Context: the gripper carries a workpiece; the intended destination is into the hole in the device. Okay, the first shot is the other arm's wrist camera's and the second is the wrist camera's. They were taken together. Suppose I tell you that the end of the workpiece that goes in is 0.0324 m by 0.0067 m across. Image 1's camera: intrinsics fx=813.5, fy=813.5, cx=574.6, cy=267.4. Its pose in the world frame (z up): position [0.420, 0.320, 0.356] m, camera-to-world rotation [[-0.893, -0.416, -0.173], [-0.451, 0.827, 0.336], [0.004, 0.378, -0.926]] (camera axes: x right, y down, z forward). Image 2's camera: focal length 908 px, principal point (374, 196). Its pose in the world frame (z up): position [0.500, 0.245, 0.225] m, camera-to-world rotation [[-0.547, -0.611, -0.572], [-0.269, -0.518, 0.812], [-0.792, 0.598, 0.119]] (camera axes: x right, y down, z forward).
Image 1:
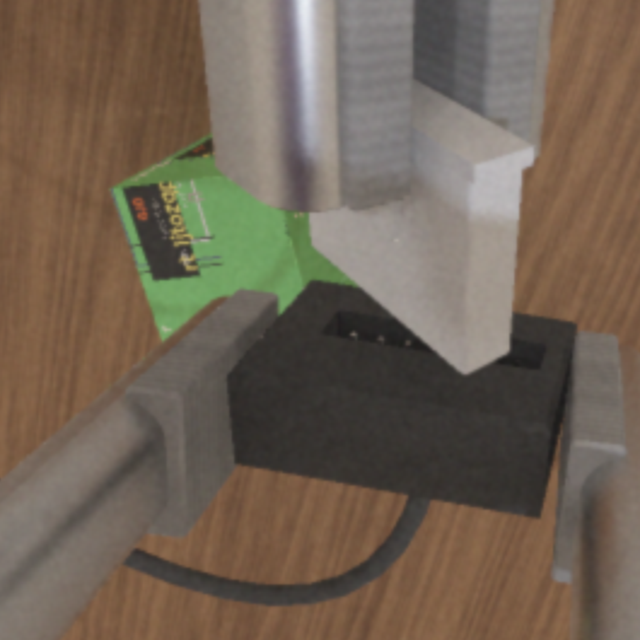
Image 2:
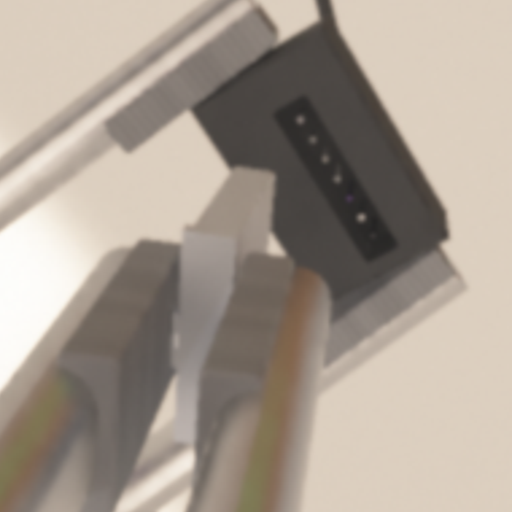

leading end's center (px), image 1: (403, 295)
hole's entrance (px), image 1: (435, 339)
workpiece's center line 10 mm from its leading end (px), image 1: (402, 225)
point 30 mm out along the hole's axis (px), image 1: (442, 148)
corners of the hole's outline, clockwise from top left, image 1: (338, 309), (547, 344), (539, 370), (319, 333)
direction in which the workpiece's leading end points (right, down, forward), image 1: [-0.10, 0.83, 0.55]
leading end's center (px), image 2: (247, 260)
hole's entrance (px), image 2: (337, 181)
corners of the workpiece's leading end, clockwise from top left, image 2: (233, 165), (275, 172), (260, 347), (222, 341)
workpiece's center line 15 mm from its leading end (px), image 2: (223, 305)
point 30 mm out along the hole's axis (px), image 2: (324, 246)
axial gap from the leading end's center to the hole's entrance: 16.6 mm
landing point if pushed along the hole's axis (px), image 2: (261, 223)
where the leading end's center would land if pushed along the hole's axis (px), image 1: (402, 404)
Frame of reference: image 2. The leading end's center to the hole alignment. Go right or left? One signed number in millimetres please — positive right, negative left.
+10.6
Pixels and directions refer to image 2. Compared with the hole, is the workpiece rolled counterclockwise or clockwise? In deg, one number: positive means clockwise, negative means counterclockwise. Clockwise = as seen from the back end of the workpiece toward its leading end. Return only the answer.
+37
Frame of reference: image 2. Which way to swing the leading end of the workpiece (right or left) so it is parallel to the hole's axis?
left
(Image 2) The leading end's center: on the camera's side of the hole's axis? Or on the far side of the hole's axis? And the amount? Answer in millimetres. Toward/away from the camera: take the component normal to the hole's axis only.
11.8 mm to the far side
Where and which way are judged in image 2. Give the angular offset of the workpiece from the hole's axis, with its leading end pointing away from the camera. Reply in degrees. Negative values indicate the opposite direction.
-4
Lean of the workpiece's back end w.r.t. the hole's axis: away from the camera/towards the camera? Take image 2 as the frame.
away
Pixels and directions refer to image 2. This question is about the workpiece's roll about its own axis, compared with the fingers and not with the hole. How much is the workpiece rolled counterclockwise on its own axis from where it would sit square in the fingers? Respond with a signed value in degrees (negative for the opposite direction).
0
